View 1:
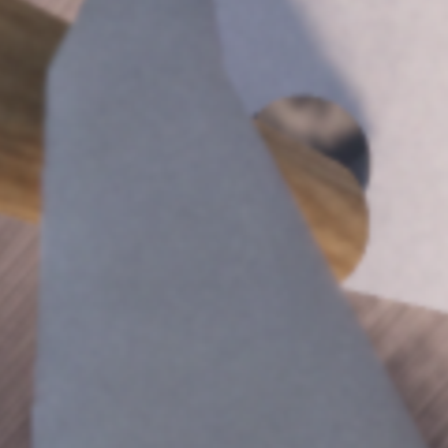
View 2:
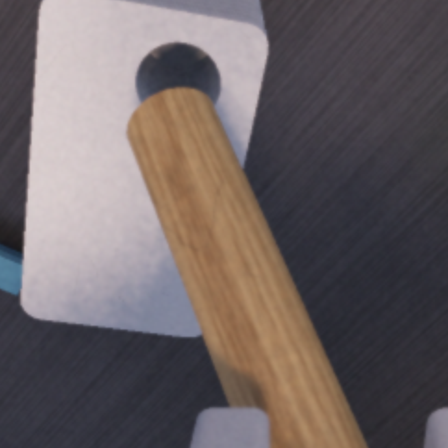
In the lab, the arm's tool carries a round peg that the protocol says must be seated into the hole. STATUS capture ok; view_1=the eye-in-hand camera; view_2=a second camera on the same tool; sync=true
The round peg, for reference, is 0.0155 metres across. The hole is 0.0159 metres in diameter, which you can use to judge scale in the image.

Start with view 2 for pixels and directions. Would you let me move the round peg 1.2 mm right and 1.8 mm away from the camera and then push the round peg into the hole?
No. Tilt the round peg's tail end 18° left and 21° toward the camera, pivoting on its tip. Then make that move, and push it straight in.
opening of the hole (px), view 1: [303, 163]
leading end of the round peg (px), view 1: [300, 226]
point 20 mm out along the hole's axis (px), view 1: [290, 205]
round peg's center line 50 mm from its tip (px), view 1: [95, 142]
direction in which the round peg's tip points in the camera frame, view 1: [0.34, 0.30, 0.89]
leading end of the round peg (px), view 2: [171, 123]
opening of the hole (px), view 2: [178, 84]
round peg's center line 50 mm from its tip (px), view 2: [274, 372]
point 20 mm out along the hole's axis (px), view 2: [178, 131]
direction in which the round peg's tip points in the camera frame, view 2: [-0.34, -0.83, 0.45]
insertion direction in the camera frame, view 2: [-0.06, -0.62, 0.78]
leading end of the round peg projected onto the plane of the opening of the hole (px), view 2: [171, 74]
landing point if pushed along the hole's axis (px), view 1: [312, 179]
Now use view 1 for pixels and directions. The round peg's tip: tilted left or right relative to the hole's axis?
right
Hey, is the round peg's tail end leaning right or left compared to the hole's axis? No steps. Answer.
left
